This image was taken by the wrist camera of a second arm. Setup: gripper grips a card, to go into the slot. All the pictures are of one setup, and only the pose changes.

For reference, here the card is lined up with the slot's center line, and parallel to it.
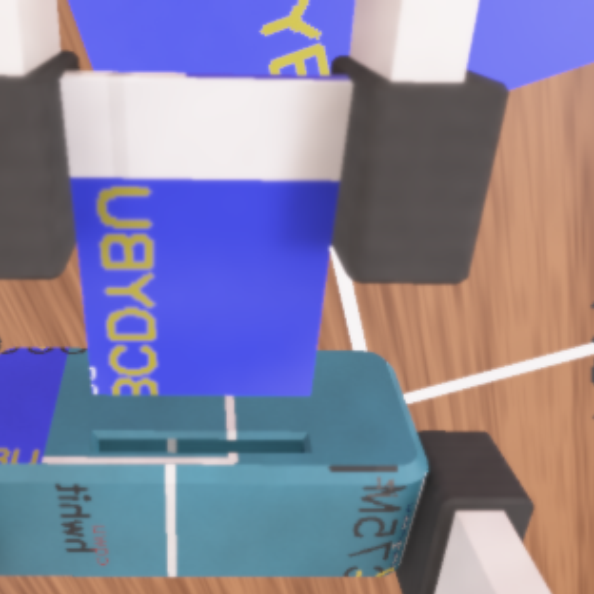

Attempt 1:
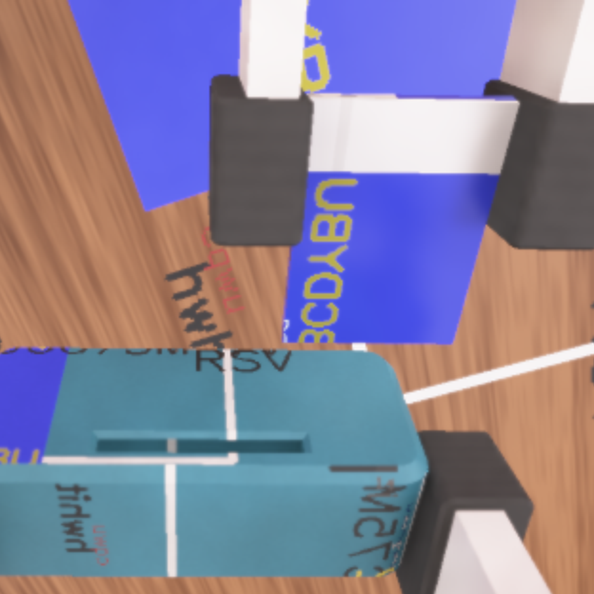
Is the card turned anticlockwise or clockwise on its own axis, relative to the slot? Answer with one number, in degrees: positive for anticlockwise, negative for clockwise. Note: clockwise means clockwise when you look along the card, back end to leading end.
0

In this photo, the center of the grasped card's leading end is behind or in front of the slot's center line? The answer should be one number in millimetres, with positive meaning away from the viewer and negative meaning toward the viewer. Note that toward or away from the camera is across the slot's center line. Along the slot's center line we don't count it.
+26.1

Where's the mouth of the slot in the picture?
(200, 441)

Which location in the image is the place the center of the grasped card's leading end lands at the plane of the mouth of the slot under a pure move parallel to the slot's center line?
(366, 341)

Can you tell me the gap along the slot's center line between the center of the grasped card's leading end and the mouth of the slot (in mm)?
0.1

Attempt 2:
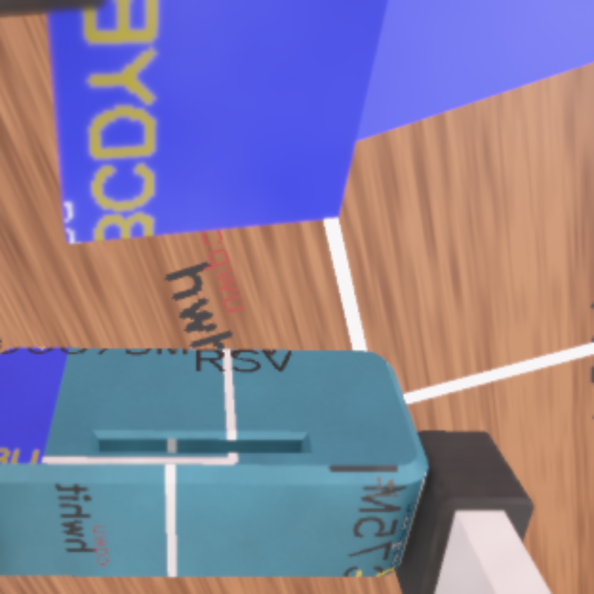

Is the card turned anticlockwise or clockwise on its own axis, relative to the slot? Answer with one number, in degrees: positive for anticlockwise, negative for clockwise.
+16

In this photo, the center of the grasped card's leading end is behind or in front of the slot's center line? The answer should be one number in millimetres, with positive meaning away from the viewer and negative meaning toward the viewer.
-5.7

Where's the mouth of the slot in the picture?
(200, 441)

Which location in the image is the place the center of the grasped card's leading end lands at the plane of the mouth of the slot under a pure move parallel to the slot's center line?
(201, 474)

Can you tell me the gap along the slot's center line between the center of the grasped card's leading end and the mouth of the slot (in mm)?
29.0

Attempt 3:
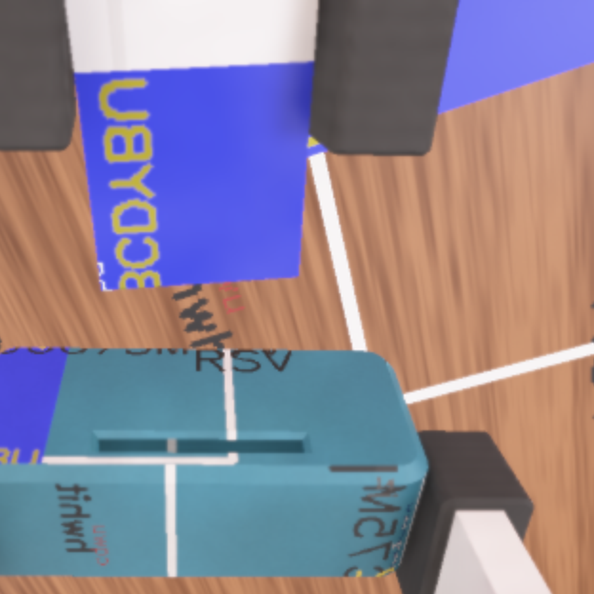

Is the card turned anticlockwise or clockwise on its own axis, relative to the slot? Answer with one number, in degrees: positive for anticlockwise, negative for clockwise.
+6

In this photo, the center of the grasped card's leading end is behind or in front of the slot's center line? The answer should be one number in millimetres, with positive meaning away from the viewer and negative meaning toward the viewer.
+15.3

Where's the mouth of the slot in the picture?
(200, 441)

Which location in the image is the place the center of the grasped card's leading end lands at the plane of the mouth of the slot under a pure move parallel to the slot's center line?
(198, 368)

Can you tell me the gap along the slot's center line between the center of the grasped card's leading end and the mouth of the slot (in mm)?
12.9

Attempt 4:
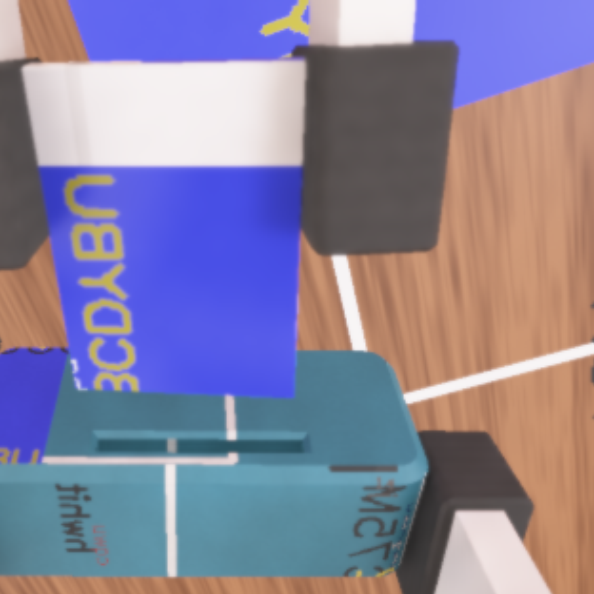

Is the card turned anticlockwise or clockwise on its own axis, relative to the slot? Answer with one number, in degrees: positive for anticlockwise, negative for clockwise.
-9

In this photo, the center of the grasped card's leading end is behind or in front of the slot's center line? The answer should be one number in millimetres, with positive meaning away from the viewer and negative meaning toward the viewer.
-0.9

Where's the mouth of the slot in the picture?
(200, 441)

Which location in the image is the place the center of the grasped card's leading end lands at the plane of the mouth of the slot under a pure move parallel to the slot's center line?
(184, 446)

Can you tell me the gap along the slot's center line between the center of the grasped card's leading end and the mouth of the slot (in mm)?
8.2

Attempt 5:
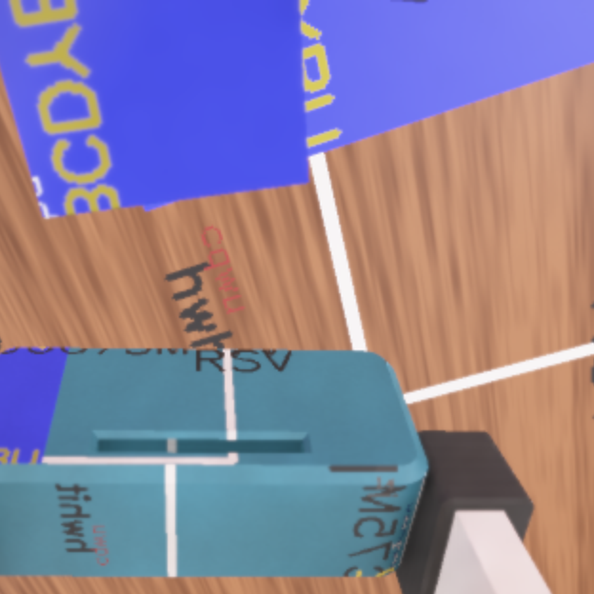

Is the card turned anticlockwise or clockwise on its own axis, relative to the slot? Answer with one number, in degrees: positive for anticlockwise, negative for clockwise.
-2

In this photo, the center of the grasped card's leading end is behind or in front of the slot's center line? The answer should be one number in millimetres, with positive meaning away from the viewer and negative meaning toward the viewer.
-1.2

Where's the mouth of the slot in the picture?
(200, 441)

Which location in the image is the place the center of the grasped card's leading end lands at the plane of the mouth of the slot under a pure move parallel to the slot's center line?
(177, 448)

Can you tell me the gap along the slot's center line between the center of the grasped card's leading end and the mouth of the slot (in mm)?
29.6

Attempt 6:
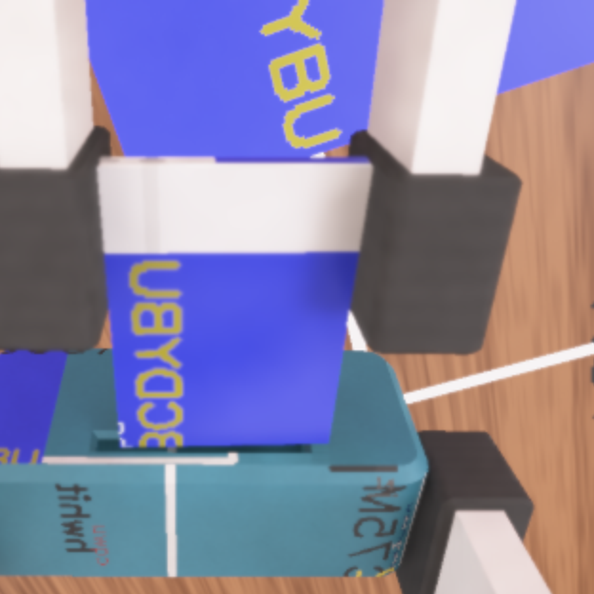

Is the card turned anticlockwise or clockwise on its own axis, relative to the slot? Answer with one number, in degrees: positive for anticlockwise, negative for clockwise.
+2

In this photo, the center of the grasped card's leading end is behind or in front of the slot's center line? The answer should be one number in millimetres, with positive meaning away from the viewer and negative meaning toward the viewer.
-0.7

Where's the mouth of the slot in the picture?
(200, 441)

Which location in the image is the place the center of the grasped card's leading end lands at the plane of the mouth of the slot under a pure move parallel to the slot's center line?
(224, 446)

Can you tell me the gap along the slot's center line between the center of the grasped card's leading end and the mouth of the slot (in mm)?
0.9

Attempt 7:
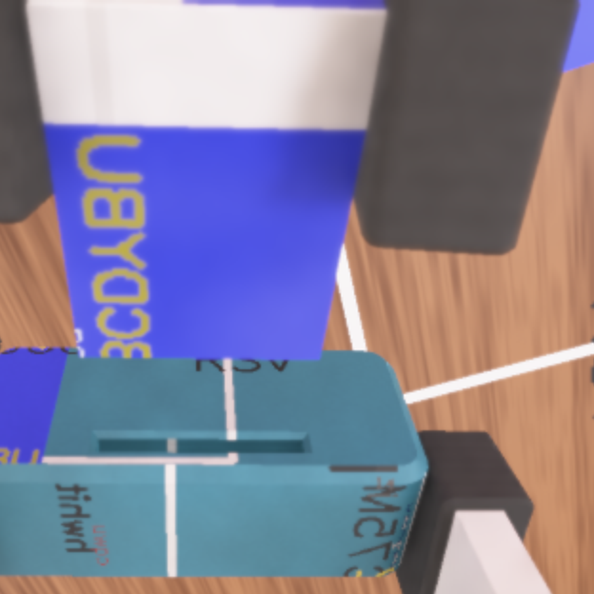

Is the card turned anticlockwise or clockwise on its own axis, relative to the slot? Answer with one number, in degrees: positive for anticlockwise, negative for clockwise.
0

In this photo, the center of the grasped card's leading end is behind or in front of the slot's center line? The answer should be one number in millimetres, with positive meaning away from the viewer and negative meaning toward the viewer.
-3.8

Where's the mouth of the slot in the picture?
(200, 441)

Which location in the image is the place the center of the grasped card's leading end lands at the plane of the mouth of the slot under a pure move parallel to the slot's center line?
(198, 463)

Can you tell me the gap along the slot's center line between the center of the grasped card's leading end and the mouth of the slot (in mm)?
14.8
